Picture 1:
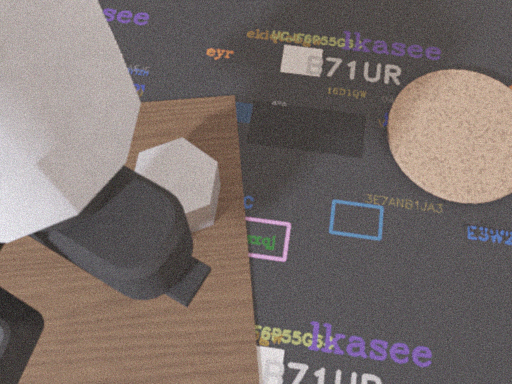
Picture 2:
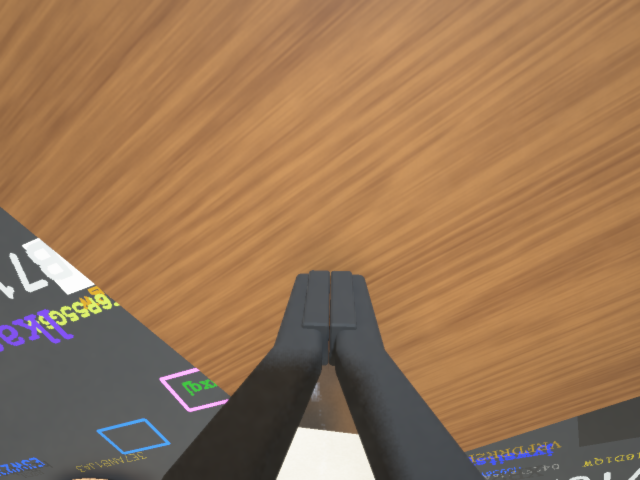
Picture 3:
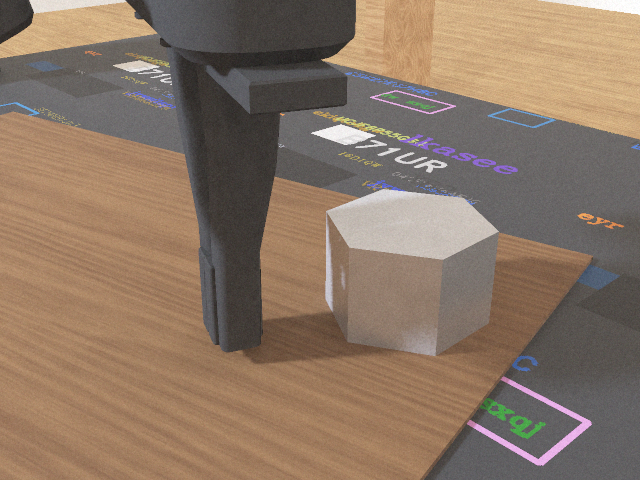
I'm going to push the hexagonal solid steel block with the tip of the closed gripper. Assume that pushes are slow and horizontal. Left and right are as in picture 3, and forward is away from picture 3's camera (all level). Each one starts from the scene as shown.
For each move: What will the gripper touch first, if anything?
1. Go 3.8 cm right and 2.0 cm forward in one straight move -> The hexagonal solid steel block
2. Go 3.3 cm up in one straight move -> Nothing
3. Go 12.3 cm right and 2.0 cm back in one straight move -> The hexagonal solid steel block
